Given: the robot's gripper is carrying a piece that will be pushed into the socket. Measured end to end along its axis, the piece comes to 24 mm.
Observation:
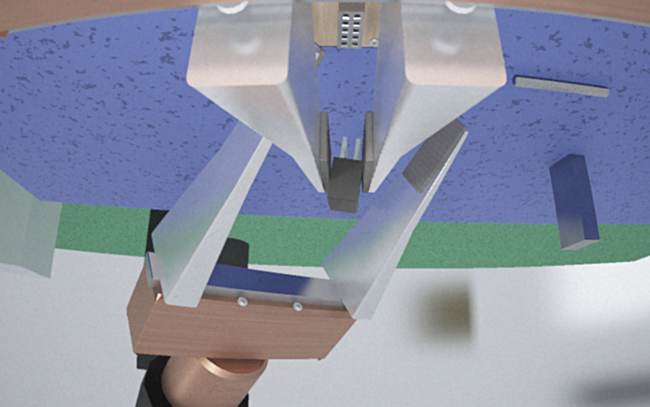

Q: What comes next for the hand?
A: Swing the piece's tail end 9° right and 8° closer to the camera, pivoting on its leading end. Turn it 2° clockwise, as seen from its tail end. Then push it straight in.
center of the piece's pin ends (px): (351, 146)
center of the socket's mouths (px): (350, 30)
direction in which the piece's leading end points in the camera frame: [0.15, -0.96, 0.25]
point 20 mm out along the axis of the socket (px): (350, 65)
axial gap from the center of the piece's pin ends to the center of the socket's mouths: 59.9 mm
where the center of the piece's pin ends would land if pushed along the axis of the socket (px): (350, 30)
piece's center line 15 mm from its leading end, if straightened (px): (352, 181)
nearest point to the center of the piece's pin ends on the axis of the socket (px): (351, 146)
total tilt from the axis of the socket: 12°
